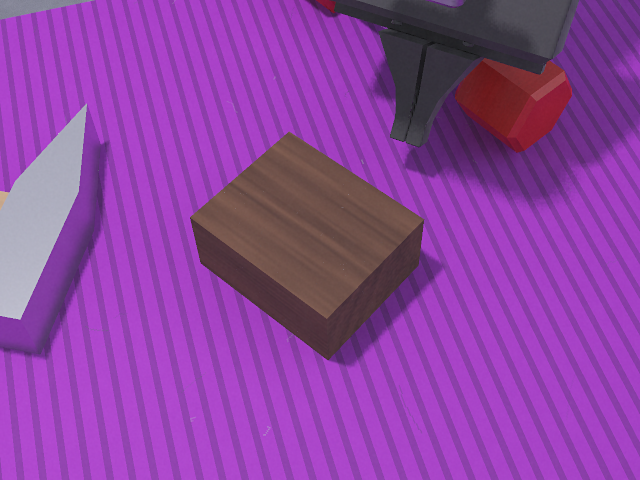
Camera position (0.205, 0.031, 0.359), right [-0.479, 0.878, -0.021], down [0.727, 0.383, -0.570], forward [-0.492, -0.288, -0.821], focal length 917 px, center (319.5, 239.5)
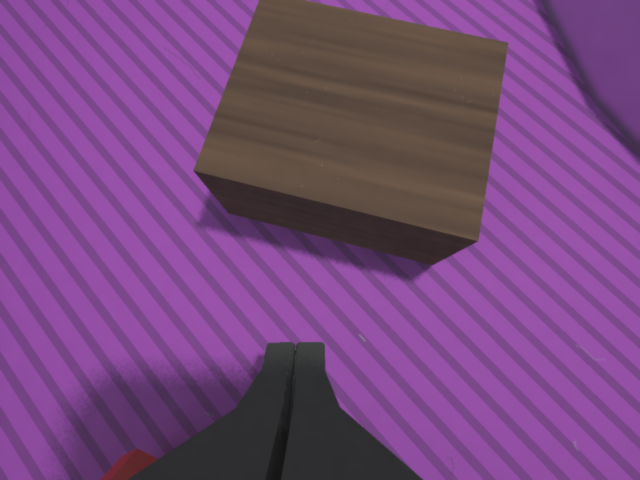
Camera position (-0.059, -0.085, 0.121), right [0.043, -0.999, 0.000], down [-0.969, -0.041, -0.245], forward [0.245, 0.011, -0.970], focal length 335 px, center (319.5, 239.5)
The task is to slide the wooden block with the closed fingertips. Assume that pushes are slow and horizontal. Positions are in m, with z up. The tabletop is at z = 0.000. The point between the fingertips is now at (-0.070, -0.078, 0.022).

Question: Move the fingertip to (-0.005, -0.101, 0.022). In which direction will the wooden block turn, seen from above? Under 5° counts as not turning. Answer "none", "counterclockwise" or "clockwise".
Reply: counterclockwise

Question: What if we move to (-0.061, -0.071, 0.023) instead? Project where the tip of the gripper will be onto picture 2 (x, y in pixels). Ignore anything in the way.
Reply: (271, 327)

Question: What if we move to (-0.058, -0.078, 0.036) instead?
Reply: (295, 318)

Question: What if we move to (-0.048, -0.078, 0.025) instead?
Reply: (300, 282)

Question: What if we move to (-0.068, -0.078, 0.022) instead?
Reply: (296, 355)

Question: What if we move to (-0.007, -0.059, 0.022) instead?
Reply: (248, 156)

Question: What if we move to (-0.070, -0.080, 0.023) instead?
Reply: (300, 362)
